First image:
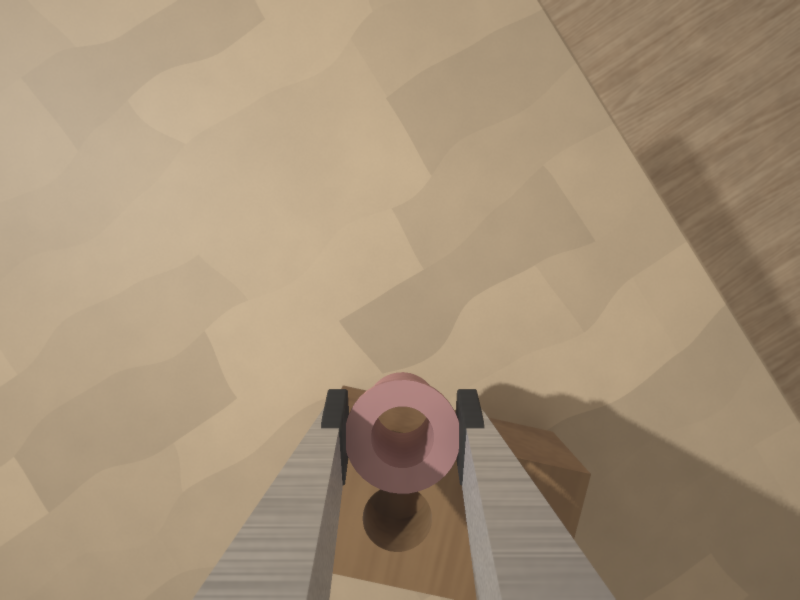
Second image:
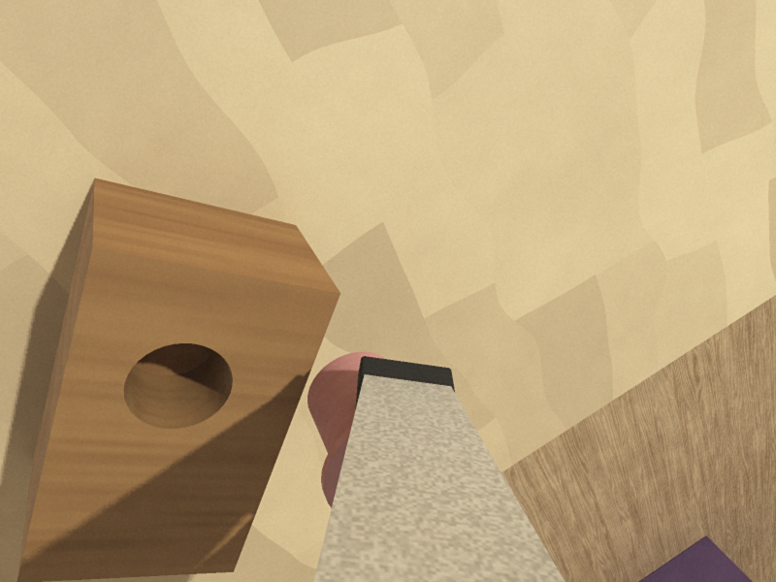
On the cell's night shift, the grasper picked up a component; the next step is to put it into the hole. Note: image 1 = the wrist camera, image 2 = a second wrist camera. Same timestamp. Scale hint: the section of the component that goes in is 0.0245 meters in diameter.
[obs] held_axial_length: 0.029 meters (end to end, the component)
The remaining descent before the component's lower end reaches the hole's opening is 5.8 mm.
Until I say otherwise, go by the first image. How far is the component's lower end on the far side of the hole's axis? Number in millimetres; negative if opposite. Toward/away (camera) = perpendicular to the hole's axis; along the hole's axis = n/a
-42.7

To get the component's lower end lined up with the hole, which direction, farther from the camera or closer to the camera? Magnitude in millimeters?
farther, 42.7 mm

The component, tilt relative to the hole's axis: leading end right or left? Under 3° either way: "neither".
neither
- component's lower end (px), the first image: x=402, y=407
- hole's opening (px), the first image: x=397, y=518
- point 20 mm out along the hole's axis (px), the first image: x=397, y=550
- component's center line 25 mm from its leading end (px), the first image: x=402, y=432
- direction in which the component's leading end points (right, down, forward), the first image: [0.00, -0.08, 1.00]
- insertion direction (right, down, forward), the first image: [0.00, -0.08, 1.00]
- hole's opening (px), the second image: x=180, y=387
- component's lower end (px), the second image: x=352, y=391
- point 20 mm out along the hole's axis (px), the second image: x=189, y=441
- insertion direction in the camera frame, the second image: [-0.37, -0.46, 0.81]
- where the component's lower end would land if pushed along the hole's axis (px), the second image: x=345, y=378
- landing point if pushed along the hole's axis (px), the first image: x=402, y=402

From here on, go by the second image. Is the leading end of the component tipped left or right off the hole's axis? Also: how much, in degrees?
0.0°
